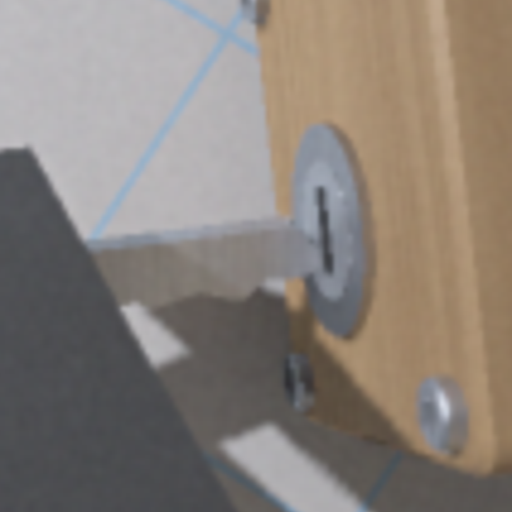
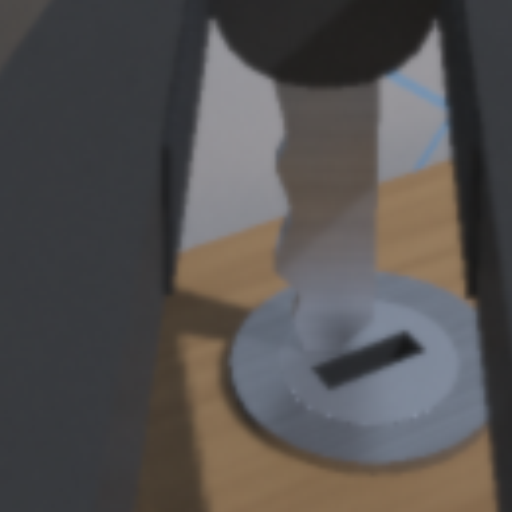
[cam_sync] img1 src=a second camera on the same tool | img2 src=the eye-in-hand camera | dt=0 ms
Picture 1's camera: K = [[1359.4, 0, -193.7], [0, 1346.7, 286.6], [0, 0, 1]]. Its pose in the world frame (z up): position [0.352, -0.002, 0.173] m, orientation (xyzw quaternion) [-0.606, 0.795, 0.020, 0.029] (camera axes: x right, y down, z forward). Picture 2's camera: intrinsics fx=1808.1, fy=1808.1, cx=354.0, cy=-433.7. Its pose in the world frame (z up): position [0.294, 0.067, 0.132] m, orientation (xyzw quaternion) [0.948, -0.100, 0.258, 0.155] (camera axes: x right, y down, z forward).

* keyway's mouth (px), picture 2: [368, 360]
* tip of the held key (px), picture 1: [315, 253]
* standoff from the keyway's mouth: 0 mm
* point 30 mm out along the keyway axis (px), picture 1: [41, 261]
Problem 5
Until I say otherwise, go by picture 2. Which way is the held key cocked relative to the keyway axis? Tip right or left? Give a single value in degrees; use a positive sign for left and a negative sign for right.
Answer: -1
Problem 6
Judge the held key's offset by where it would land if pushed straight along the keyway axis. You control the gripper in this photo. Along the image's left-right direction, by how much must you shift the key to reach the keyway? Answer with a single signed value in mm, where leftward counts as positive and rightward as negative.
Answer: -4 mm
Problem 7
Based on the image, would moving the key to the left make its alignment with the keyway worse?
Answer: Yes
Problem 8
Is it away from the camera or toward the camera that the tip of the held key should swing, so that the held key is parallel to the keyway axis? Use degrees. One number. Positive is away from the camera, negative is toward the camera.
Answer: 0
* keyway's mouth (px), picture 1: [325, 230]
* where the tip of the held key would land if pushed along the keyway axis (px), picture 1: [316, 253]
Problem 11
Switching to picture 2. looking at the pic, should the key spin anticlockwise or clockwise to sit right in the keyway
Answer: anticlockwise
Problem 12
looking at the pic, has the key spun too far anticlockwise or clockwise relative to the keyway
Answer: clockwise
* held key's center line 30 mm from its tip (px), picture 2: [324, 23]
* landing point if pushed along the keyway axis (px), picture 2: [320, 341]
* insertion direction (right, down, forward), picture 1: [0.99, -0.11, -0.07]
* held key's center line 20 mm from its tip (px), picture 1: [130, 275]
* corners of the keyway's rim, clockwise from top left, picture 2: [310, 368], [406, 330], [426, 351], [329, 391]
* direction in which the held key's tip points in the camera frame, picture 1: [0.99, -0.12, -0.07]
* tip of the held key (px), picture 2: [320, 340]
